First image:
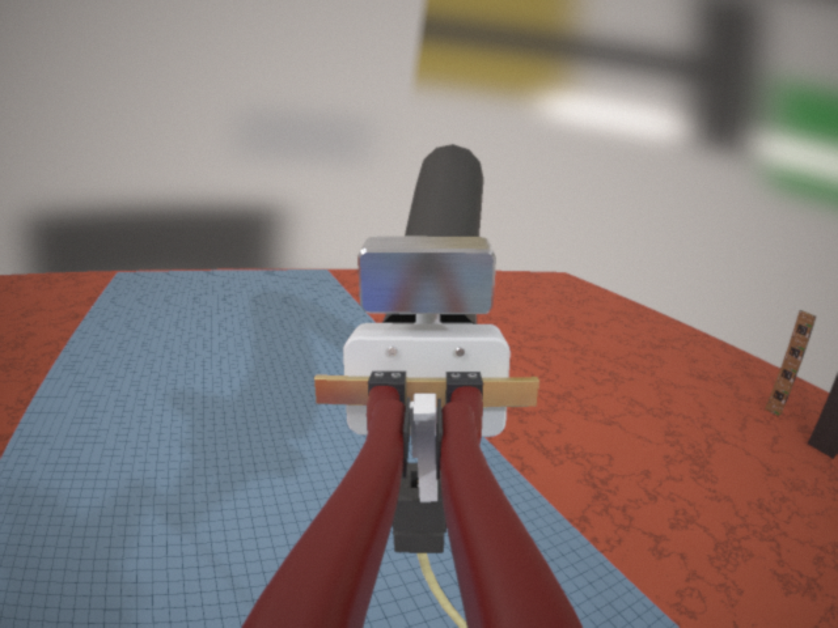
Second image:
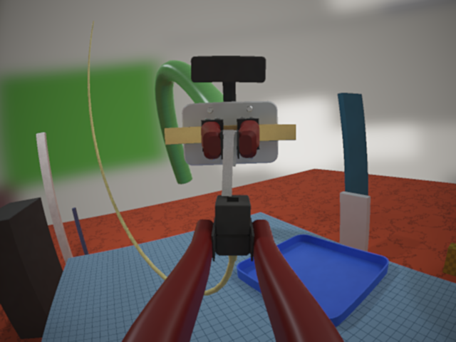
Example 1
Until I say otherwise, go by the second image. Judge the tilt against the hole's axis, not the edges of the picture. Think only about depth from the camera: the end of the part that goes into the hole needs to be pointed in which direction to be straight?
Away from the camera

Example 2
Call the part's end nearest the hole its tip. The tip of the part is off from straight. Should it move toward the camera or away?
away

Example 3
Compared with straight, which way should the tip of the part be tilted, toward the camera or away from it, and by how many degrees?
Away from the camera, 3°

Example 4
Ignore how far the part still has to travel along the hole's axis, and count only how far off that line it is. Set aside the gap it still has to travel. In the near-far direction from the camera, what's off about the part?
It's too far from the camera.

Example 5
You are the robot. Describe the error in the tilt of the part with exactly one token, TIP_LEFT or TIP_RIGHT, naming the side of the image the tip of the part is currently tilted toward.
TIP_LEFT

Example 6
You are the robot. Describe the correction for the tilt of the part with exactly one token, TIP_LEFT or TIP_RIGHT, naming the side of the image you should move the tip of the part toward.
TIP_RIGHT

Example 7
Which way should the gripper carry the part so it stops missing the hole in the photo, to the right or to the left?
It should carry it to the right.
